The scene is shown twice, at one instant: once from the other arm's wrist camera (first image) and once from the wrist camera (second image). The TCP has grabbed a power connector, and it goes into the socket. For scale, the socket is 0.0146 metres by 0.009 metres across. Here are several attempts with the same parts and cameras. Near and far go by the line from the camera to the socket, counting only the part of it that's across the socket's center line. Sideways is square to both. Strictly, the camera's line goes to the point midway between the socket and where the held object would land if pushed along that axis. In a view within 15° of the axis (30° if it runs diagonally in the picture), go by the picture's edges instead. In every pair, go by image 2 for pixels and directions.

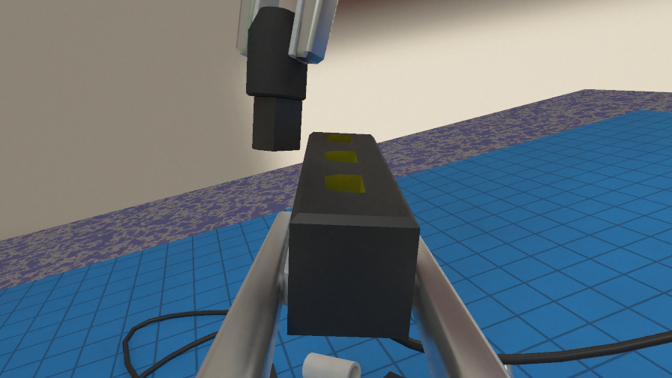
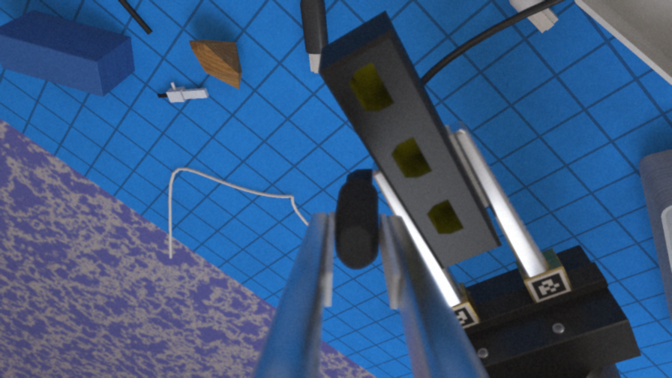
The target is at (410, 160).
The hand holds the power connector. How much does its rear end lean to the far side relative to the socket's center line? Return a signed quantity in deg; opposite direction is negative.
-9
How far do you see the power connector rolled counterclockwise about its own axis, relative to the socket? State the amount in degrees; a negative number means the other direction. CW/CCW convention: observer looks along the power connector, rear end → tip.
-27
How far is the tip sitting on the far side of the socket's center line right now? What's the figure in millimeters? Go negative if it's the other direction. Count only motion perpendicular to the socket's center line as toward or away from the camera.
7.3
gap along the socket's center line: 1.2 mm

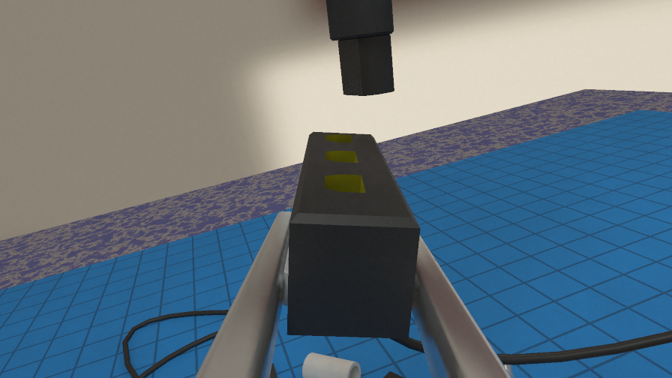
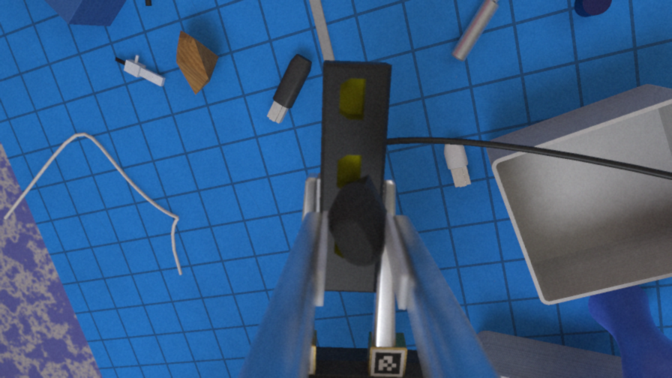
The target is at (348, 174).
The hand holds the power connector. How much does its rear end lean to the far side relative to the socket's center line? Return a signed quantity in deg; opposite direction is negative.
-1
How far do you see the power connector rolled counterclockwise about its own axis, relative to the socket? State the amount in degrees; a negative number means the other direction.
30
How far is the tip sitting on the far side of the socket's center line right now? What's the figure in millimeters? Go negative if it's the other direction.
3.8
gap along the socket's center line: 18.3 mm

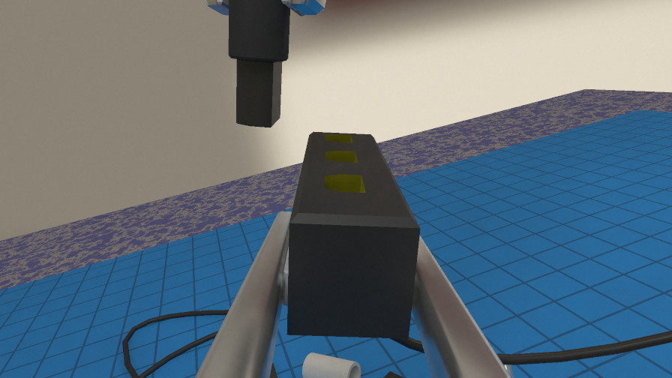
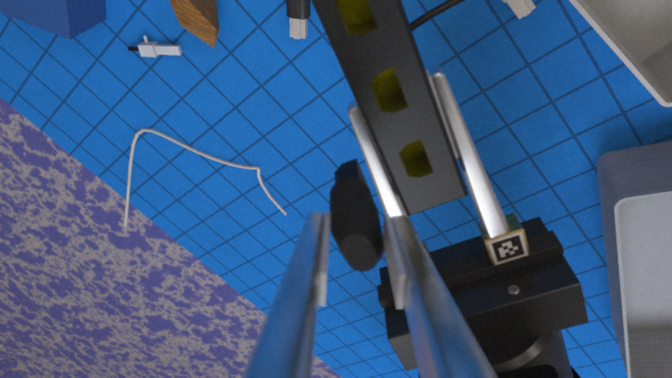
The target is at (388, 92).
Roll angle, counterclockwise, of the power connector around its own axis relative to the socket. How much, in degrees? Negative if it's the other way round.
-2
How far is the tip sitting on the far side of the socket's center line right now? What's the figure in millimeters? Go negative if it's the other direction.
23.4
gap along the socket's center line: 11.8 mm

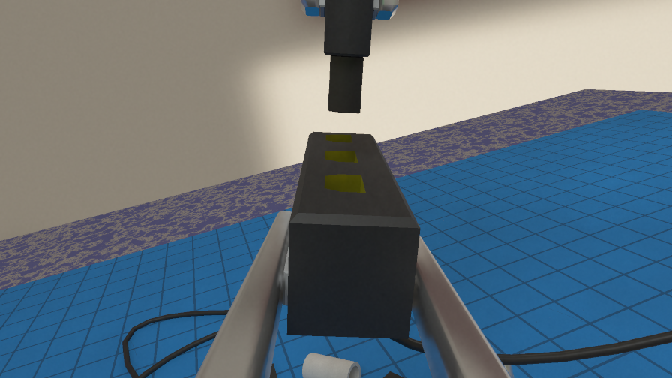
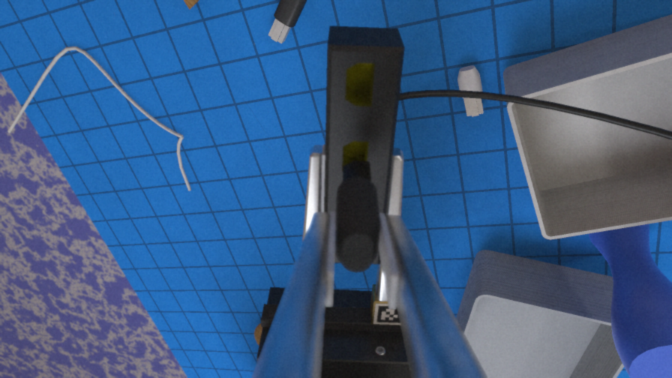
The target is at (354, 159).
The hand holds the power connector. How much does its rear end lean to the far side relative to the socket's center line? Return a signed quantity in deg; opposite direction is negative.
0
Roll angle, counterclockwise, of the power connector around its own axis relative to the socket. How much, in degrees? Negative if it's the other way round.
0
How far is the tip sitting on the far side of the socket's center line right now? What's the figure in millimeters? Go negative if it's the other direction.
0.0
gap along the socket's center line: 13.3 mm

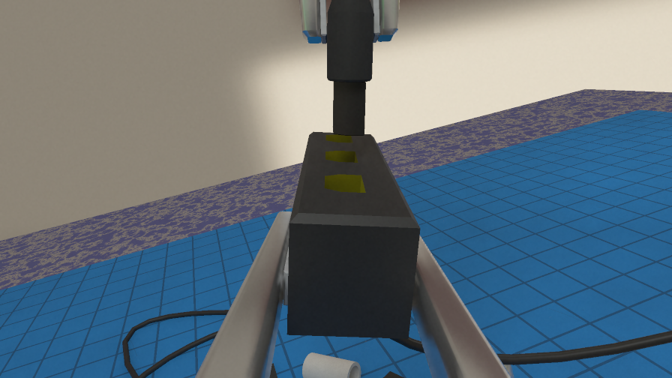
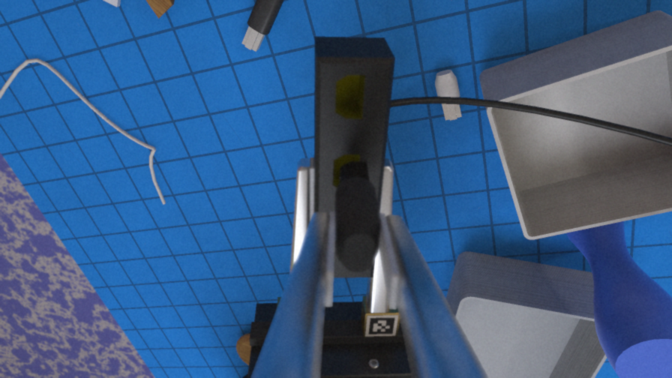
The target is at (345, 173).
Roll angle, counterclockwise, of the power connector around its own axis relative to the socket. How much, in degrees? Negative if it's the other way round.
0
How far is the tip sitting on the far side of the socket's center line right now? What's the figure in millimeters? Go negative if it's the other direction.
-1.3
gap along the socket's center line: 7.0 mm

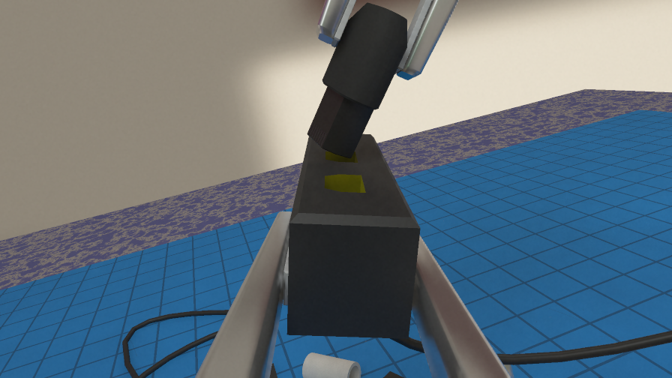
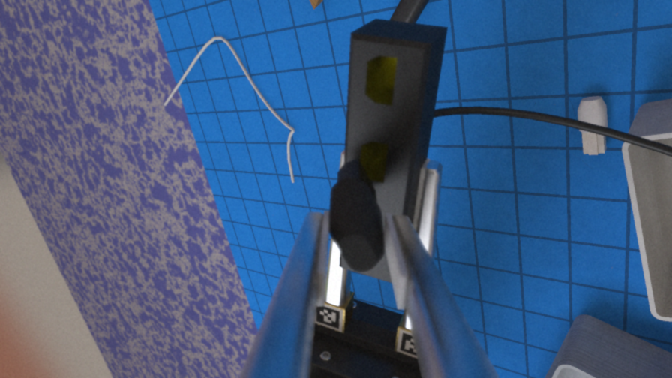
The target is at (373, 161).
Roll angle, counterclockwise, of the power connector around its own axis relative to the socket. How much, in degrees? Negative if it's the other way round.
28
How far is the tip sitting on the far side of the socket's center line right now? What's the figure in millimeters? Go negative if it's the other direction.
6.9
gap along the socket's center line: 4.2 mm
